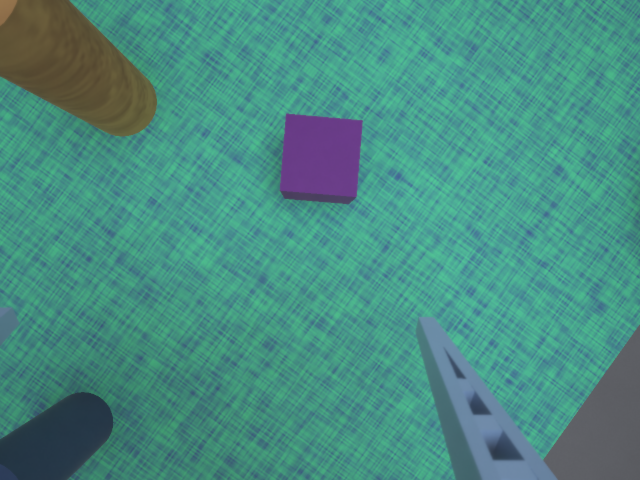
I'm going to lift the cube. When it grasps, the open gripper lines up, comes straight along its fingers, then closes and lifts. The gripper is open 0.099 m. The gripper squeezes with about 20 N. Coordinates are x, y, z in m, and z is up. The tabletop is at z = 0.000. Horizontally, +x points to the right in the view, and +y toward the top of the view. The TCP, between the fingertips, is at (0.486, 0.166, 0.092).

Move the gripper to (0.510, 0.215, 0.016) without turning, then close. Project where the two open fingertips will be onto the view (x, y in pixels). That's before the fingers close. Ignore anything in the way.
(201, 170) and (423, 177)

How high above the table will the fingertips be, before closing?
0.016 m

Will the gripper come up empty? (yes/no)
no
